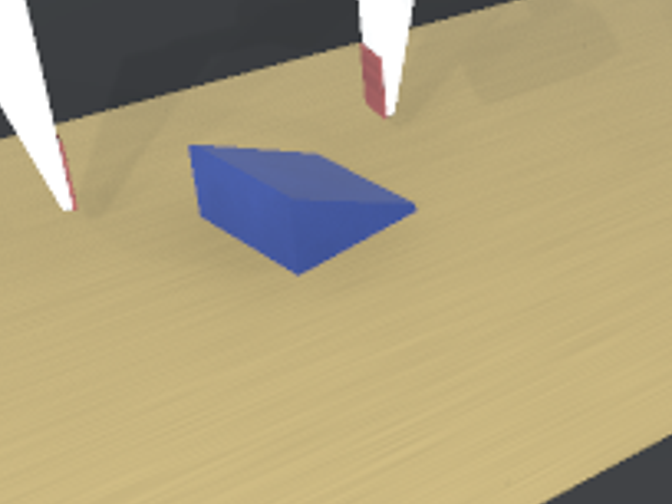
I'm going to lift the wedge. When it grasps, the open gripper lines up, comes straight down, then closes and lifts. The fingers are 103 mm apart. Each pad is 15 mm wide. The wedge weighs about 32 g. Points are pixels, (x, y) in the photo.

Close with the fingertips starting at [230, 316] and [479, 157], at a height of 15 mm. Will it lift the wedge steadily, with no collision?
No.
